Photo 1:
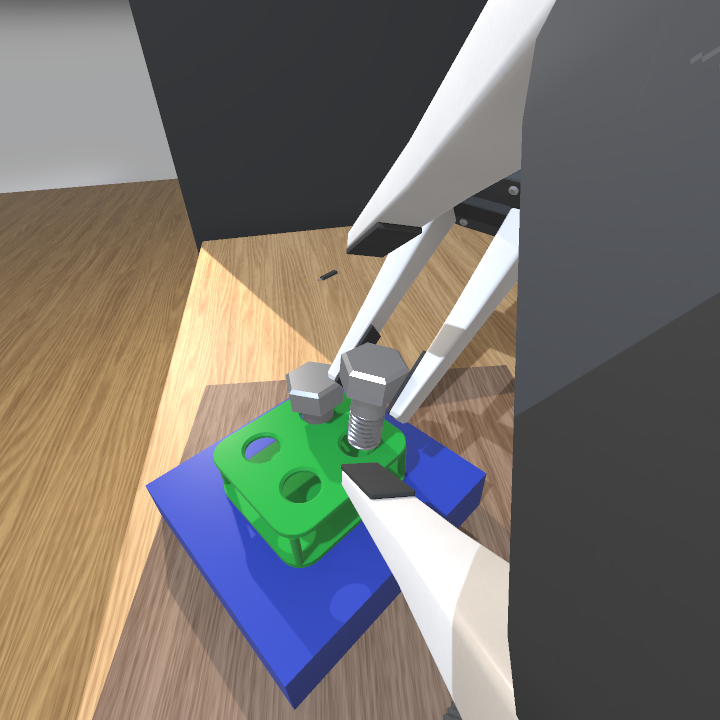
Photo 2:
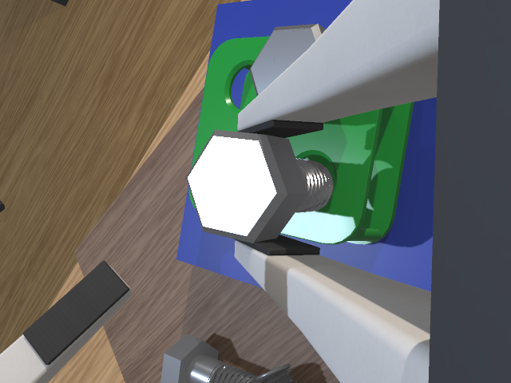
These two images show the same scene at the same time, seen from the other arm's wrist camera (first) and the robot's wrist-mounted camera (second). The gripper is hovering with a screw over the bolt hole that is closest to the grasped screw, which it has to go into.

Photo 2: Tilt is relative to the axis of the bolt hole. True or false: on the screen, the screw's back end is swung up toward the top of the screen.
False
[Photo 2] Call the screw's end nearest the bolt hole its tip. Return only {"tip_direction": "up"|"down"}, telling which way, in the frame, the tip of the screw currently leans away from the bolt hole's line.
{"tip_direction": "up"}
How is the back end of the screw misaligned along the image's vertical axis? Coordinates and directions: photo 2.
Tilted down
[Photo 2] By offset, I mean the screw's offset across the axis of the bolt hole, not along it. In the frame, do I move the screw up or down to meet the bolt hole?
up
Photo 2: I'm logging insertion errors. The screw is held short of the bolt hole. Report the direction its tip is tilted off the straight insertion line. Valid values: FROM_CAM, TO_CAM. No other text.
FROM_CAM
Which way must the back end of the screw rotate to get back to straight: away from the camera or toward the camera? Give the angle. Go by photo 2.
Away from the camera, 7°
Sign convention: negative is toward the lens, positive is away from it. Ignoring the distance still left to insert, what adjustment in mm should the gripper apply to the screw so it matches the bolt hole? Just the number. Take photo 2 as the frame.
2
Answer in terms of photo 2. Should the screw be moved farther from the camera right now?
Yes
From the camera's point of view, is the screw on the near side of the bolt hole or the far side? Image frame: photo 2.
The near side.
